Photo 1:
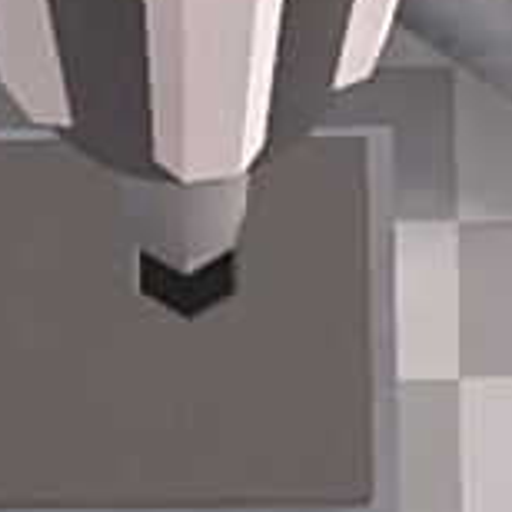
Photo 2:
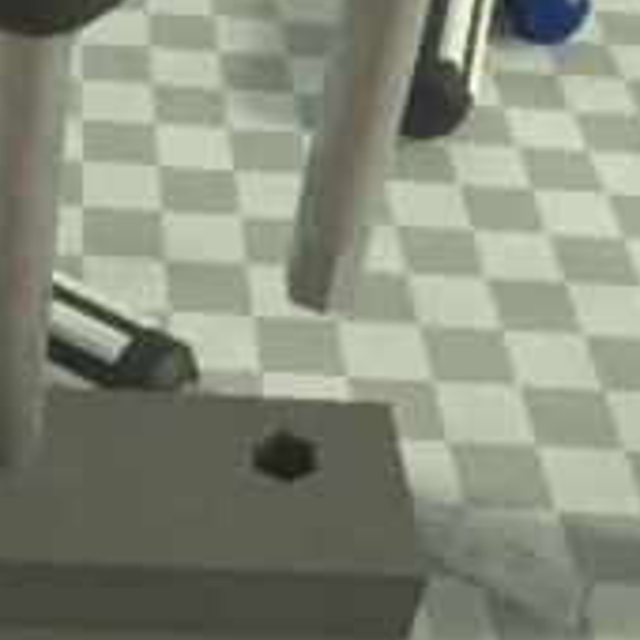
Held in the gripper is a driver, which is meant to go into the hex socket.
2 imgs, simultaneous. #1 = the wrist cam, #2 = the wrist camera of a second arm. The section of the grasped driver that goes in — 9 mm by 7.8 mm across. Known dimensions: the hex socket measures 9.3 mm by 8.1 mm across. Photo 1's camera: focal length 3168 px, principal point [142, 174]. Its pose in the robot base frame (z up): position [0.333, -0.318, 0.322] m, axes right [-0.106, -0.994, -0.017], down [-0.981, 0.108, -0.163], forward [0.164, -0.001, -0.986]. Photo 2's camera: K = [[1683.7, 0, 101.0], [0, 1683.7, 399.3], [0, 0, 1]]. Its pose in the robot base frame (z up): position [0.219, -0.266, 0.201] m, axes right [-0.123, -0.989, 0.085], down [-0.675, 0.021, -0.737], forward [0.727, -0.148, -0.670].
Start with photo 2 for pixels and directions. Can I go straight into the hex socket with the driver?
Yes. It's lined up and straight, so push it straight in.
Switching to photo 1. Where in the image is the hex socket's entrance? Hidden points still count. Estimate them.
[186, 264]
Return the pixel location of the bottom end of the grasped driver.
[185, 217]
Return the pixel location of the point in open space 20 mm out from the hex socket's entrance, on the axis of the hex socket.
[185, 230]
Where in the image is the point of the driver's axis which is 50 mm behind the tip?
[184, 95]
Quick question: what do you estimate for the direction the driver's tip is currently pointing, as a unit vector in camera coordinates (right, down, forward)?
[0.01, 0.17, 0.99]
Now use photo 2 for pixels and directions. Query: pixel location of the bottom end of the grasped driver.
[318, 294]
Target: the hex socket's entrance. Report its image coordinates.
[283, 454]
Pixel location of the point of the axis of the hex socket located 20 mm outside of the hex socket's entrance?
[309, 336]
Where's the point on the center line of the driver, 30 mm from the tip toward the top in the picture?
[367, 75]
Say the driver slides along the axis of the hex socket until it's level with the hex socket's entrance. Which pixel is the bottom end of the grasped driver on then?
[283, 454]
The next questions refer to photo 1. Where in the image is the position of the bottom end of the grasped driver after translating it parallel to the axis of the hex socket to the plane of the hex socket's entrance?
[186, 264]
